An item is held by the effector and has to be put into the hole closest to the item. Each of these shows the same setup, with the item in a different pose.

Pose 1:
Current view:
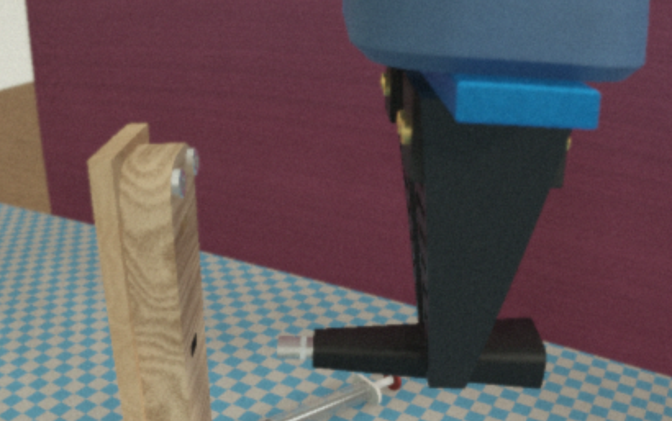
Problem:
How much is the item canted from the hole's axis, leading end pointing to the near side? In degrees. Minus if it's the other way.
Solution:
0
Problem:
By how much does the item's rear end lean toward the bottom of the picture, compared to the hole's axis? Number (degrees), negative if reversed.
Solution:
0
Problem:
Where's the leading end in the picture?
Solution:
(277, 347)
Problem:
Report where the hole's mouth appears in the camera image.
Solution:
(193, 345)
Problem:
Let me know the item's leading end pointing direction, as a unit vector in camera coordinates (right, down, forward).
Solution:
[-0.99, -0.02, 0.13]

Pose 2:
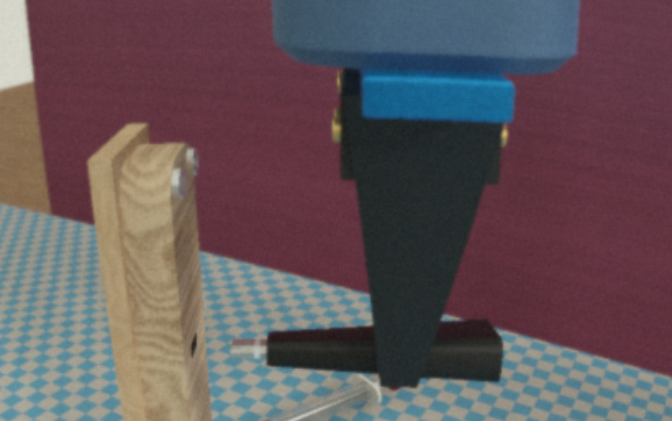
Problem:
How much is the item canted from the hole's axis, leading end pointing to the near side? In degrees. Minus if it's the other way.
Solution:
+2
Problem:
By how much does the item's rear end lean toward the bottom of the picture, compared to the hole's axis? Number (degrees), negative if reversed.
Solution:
-1
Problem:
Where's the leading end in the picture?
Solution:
(232, 348)
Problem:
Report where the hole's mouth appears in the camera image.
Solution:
(193, 345)
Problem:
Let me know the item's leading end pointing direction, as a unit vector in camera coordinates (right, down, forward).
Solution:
[-1.00, -0.01, 0.09]

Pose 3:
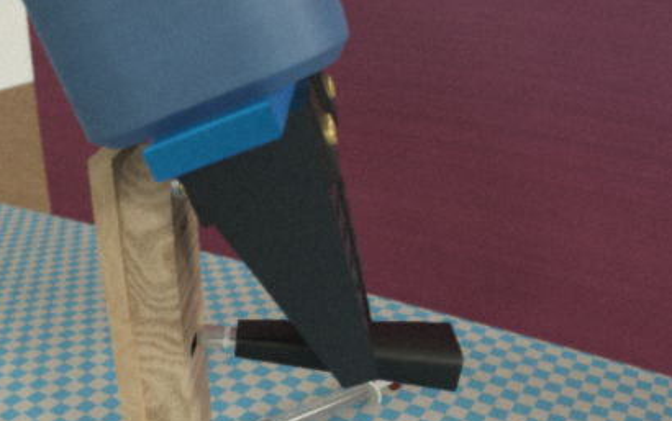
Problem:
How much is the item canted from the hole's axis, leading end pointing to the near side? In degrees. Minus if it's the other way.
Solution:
+6
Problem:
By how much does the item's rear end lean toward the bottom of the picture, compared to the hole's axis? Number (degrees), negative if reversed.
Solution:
+4
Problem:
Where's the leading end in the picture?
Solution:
(201, 334)
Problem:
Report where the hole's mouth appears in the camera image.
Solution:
(193, 345)
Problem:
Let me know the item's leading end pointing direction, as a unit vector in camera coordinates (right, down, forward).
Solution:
[-1.00, -0.09, 0.02]

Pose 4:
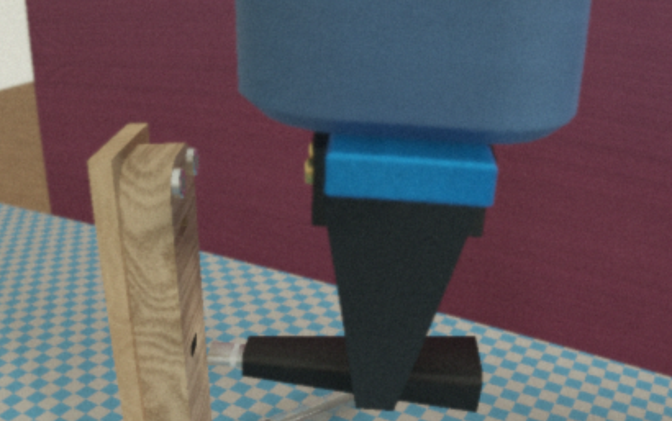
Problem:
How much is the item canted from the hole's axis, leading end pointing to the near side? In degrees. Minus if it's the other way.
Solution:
-2
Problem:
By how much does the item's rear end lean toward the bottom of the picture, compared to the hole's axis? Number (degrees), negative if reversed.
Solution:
+3
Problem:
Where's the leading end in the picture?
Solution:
(210, 353)
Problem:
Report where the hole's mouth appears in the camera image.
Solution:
(193, 345)
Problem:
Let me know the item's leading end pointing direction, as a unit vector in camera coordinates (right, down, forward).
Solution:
[-0.98, -0.07, 0.16]

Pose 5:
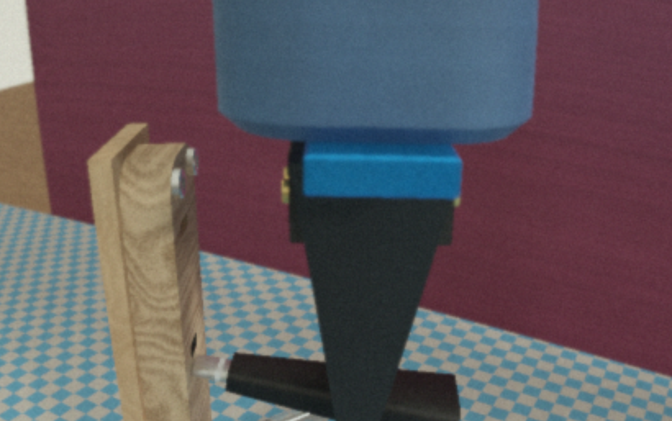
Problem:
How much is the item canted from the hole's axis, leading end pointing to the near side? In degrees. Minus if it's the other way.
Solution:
+2
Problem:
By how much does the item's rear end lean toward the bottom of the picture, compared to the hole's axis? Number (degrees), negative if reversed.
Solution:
+9
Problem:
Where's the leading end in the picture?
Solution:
(195, 365)
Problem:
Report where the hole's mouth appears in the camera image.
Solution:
(193, 345)
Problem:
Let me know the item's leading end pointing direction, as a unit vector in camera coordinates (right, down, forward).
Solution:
[-0.98, -0.17, 0.09]

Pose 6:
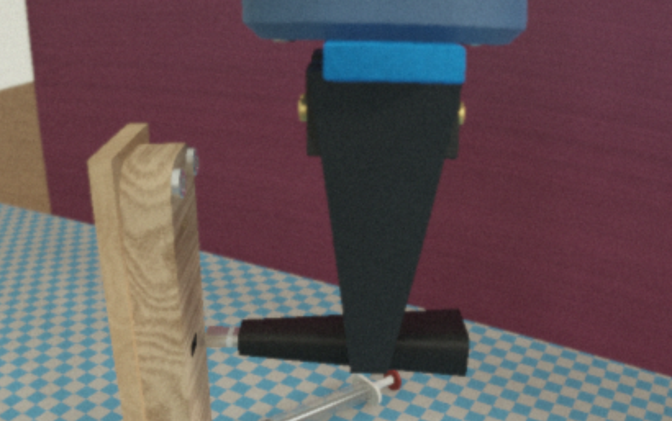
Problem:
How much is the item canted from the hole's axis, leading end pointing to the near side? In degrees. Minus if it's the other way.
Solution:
0
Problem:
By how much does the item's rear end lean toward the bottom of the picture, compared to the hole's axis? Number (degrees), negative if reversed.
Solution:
0
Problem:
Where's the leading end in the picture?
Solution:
(206, 336)
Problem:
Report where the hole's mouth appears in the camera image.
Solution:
(193, 345)
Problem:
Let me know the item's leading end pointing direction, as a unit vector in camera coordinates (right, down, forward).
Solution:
[-0.99, -0.02, 0.13]

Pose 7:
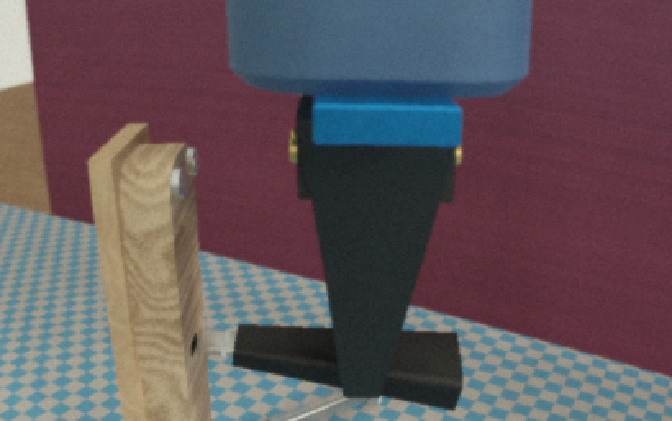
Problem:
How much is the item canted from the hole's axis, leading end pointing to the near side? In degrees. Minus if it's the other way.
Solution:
+3
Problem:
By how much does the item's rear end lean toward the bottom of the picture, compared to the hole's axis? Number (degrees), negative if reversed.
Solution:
+6
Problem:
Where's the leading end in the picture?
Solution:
(201, 340)
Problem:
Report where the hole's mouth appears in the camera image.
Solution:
(193, 345)
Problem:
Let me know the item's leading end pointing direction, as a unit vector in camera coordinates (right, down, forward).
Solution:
[-0.99, -0.12, 0.08]

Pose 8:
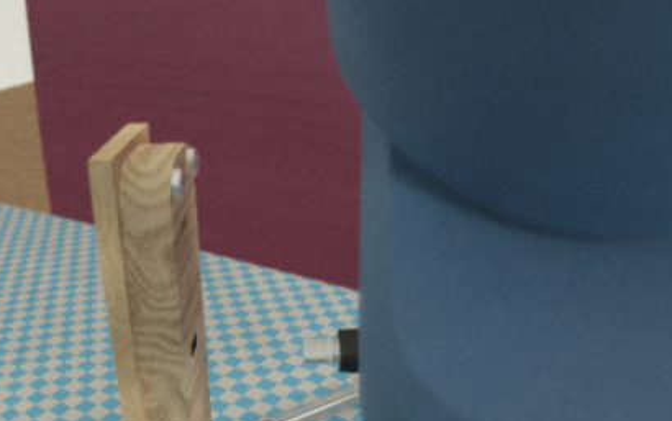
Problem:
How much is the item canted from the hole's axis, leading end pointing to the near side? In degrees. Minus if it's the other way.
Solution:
+5
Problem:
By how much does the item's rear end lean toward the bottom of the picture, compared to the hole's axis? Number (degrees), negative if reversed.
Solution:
-1
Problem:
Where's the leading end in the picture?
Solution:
(303, 350)
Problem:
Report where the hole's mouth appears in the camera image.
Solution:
(193, 345)
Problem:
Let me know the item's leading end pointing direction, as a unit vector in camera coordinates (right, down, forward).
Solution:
[-1.00, -0.01, 0.05]
